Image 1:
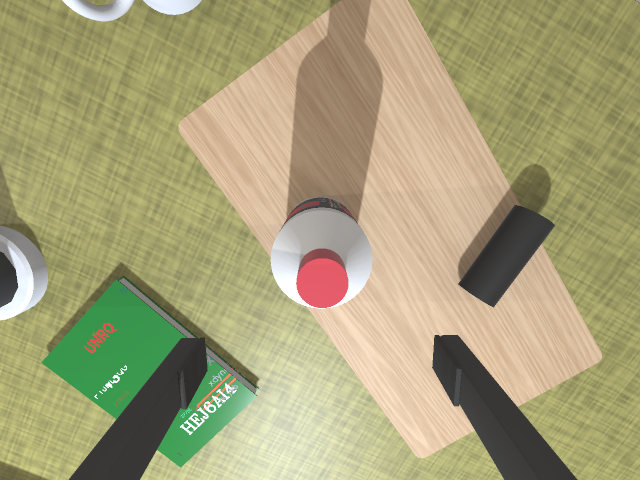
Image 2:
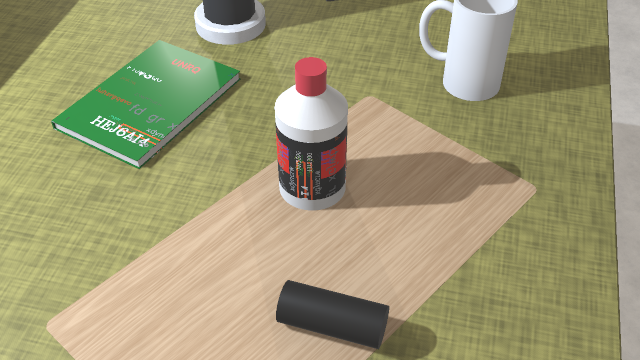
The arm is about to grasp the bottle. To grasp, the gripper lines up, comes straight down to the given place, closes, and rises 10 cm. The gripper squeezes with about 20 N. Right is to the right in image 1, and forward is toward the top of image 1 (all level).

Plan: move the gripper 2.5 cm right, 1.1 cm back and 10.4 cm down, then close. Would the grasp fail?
Yes

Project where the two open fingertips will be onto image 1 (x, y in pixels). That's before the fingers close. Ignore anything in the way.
(307, 275) and (417, 274)

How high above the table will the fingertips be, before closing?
13.0 cm
